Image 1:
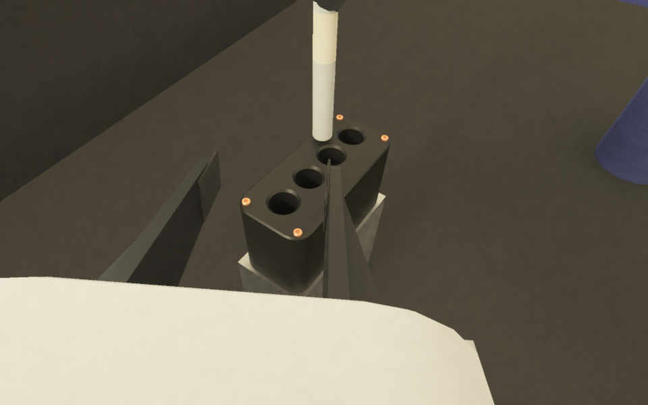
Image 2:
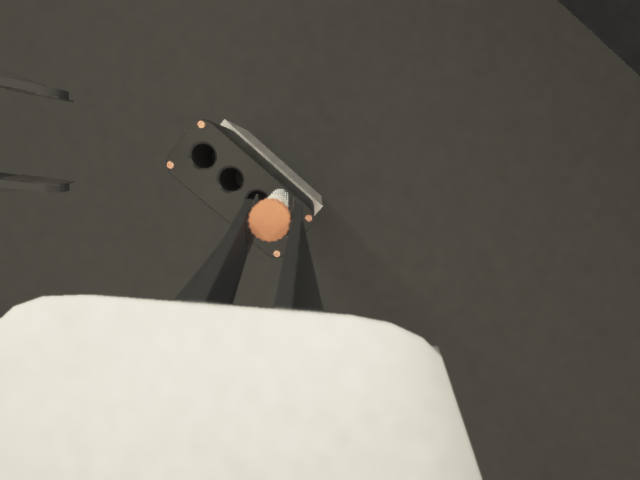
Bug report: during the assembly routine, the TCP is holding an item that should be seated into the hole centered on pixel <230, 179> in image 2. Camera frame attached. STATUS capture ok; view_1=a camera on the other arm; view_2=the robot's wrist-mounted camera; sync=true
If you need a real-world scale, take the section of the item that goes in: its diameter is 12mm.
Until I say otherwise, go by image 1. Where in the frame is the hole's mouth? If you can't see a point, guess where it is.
[308, 176]
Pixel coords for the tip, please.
[322, 135]
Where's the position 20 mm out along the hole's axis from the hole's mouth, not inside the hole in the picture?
[309, 150]
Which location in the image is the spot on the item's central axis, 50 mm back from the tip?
[324, 57]
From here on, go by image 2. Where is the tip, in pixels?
[280, 197]
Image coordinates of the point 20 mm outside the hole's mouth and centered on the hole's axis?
[221, 181]
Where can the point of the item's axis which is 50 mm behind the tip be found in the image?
[276, 206]
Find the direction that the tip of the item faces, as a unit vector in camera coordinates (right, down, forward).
[-0.07, -0.20, 0.98]
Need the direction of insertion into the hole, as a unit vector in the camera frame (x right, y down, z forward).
[0.00, -0.22, 0.98]
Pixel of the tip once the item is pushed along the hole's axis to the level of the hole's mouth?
[280, 197]
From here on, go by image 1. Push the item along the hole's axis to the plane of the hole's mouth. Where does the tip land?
[322, 138]
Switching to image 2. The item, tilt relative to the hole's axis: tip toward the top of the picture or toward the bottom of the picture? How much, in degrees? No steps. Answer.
Down, 1 degree
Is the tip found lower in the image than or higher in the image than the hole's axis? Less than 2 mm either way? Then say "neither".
Lower
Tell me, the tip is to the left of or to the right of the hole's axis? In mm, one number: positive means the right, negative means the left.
32.7
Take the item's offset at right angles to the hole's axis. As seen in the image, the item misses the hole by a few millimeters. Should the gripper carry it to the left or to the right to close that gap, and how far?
To the left, 32.7 mm
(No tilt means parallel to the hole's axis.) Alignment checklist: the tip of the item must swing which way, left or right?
right
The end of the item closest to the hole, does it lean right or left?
It leans left.
